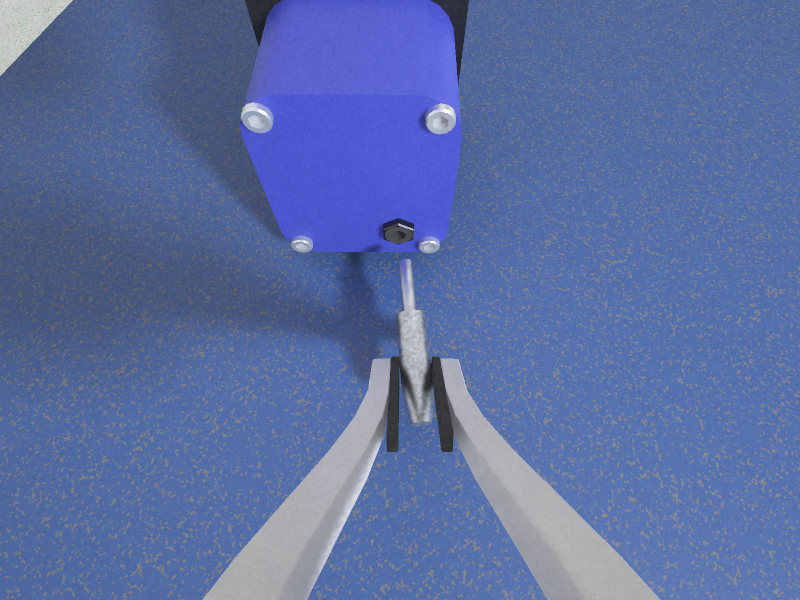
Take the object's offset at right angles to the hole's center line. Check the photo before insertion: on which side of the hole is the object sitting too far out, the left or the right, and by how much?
The right, 2.0 mm
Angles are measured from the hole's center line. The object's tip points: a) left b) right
a
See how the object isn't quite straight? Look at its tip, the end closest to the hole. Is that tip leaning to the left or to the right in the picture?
Left
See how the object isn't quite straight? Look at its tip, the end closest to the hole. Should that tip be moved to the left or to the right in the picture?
Right
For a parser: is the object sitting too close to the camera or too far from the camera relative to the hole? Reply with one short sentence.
It is too far from the camera.
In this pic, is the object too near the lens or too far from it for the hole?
Too far
